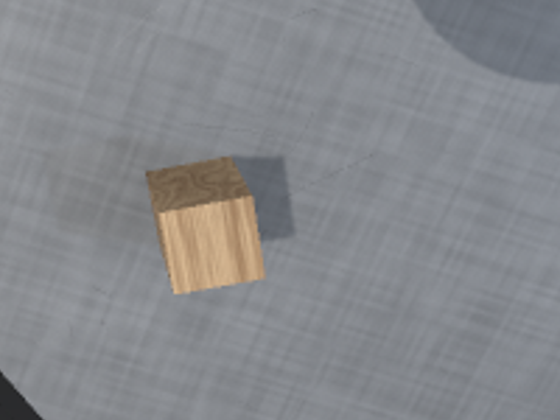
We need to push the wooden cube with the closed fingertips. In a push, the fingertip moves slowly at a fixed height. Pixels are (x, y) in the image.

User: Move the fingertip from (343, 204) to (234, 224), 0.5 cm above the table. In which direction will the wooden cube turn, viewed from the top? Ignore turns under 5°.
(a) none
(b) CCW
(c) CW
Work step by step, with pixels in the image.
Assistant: In the image, it goes mostly left.
The center of mass is at (203, 223). Projected to the push's height, it's at (197, 209).
The push's line passes below the center of mass.
Pushing left, below the center of mass, turns it clockwise.
Answer: c
